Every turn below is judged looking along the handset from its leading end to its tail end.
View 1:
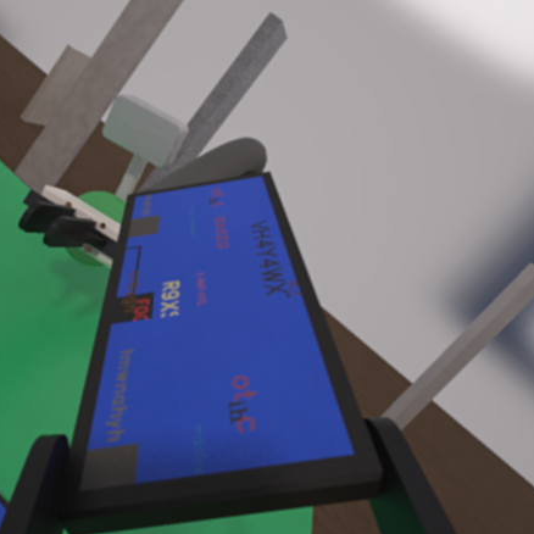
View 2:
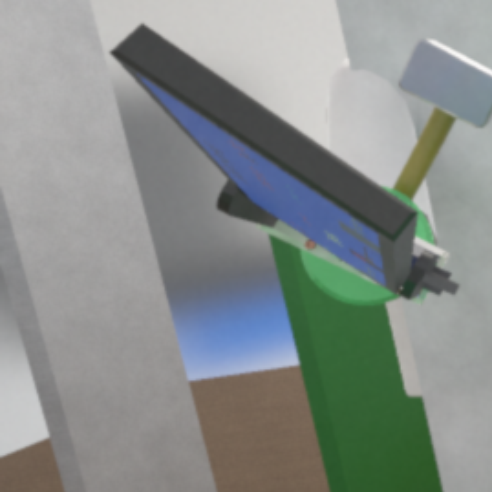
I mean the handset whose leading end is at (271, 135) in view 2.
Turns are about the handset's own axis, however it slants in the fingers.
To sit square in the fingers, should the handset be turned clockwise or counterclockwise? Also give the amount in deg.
Counterclockwise, 8°

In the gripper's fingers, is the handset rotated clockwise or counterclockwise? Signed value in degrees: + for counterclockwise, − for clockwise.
-8
